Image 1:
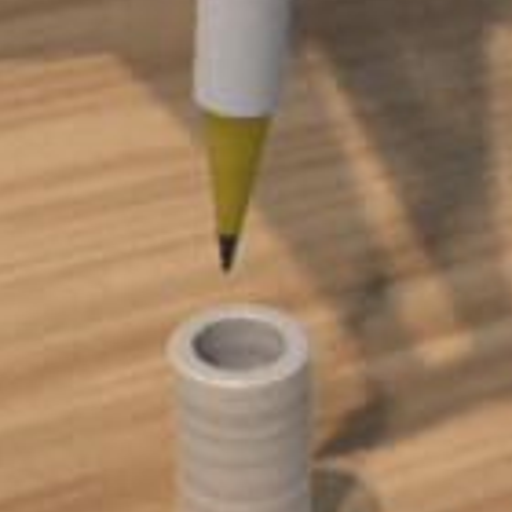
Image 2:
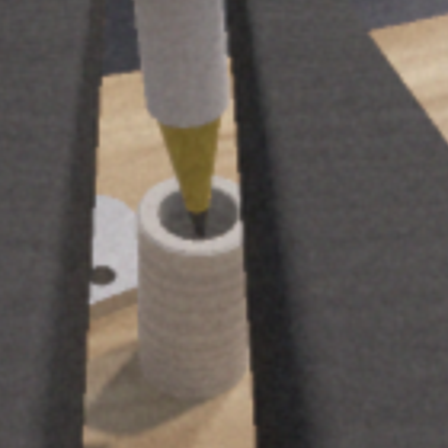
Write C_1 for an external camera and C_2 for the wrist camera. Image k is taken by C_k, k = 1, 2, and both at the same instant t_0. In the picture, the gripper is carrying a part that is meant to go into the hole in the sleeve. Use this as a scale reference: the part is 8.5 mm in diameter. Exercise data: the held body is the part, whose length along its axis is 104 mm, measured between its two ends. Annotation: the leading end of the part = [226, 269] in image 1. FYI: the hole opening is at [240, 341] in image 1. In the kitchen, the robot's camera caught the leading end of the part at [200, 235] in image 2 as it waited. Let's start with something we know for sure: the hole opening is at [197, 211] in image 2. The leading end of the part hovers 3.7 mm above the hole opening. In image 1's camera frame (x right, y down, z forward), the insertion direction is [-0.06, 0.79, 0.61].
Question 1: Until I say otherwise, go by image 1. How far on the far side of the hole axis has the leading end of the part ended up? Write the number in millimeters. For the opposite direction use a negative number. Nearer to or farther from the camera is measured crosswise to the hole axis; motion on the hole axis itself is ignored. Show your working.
Image 1: bottom at [226, 269], hole at [240, 341]
Image 2: bottom at [200, 235], hole at [197, 211]
Let g be the gap along the axis, d the offset away from image 1's camera, and s the offset to the right in image 1
s ≈ -1.2 mm
In image 1 it looks 7.4 mm out along the axis: 0.82 g + 0.58 d = 7.4
In image 2 it looks -2.7 mm out along the axis: 0.71 g - 0.7 d + 0.08 s = -2.7
Solving: g = 3.7 mm, d = 7.5 mm
Answer: 7.5
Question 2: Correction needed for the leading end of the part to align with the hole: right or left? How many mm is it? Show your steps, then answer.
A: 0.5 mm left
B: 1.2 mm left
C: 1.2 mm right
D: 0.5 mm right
Bottom at [226, 269], hole at [240, 341]
Gap along the axis ≈ 3.7 mm
Pushed straight in, it lands at [227, 299]
Its miss has a component of 11.8 px left
Scale that way ≈ 9.89 px/mm
Offset = 11.8 / 9.89 = 1.2 mm
Answer: C
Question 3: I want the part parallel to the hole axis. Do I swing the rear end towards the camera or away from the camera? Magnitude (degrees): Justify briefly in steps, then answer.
Bottom at [226, 269]
20 mm back along its center line: [237, 95]
If it were straight, that would be at [220, 95]
The difference has a component of 0.6 px away from the camera
At about 5.03 px/mm, that's 0.6 / 5.03 = 0.1 mm
Its rear end leans asin(0.1 / 20) = 0° that way
Answer: 0 degrees
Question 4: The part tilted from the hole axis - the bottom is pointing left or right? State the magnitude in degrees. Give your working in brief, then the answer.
Bottom at [226, 269]
20 mm back along its center line: [237, 95]
If it were straight, that would be at [220, 95]
The difference has a component of 17.2 px right
At about 10.47 px/mm, that's 17.2 / 10.47 = 1.6 mm
Its rear end leans asin(1.6 / 20) = 5° that way, so its bottom points left
Answer: Left, 5 degrees
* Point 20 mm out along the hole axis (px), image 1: [235, 169]
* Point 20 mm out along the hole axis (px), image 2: [200, 82]
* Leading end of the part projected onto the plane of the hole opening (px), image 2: [199, 257]
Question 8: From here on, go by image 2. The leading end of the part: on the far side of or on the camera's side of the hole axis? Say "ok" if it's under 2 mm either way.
Camera's side
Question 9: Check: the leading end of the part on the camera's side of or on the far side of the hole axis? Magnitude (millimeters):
Camera's side, 7.7 mm
